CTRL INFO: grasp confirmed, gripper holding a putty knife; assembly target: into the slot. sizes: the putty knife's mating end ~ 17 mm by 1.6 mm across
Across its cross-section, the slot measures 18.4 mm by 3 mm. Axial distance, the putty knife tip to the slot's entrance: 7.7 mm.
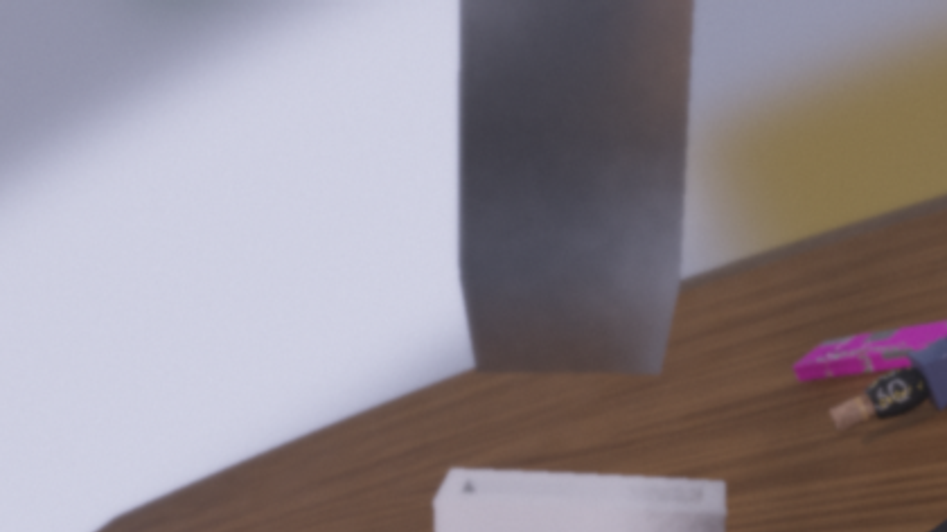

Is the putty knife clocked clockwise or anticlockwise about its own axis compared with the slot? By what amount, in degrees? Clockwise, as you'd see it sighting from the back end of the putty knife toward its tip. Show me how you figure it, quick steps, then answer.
Across its tip, its midline runs from (476, 371) to (659, 372)
Matched to the slot, that would run from (477, 369) to (660, 375)
So it's rolled about 6° anticlockwise
Final answer: 6° anticlockwise

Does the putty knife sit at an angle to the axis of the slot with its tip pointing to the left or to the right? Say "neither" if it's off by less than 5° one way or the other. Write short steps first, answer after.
Tip at (568, 371)
20 mm back along its center line: (573, 118)
If it were straight, that would be at (574, 119)
The difference has a component of 1.1 px to the left
At about 13.48 px/mm, that's 1.1 / 13.48 = 0.1 mm
Its back end leans asin(0.1 / 20) = 0° that way
Final answer: neither

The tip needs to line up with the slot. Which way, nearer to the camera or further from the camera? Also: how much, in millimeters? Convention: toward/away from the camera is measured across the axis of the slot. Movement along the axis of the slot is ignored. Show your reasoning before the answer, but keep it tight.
Tip at (568, 371), slot at (582, 490)
Gap along the axis ≈ 7.7 mm
Pushed straight in, it lands at (566, 462)
Its miss has a component of 27.4 px further from the camera
Scale that way ≈ 4.65 px/mm
Offset = 27.4 / 4.65 = 5.9 mm
Final answer: 5.9 mm nearer

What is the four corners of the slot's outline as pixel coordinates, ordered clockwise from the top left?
(468, 477), (702, 488), (702, 503), (461, 492)

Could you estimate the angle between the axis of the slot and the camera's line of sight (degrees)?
68

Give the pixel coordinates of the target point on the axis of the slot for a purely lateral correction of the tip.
(584, 394)
